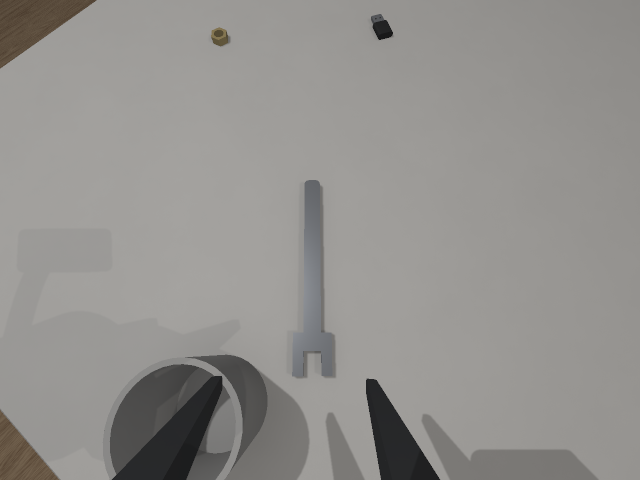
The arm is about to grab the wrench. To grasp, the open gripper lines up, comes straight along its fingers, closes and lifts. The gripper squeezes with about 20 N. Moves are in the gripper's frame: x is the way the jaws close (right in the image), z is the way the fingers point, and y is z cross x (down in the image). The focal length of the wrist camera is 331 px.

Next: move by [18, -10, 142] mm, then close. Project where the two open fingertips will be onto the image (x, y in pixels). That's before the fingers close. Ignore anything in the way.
[294, 264] and [366, 266]

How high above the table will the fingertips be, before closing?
13 mm

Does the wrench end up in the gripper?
No.
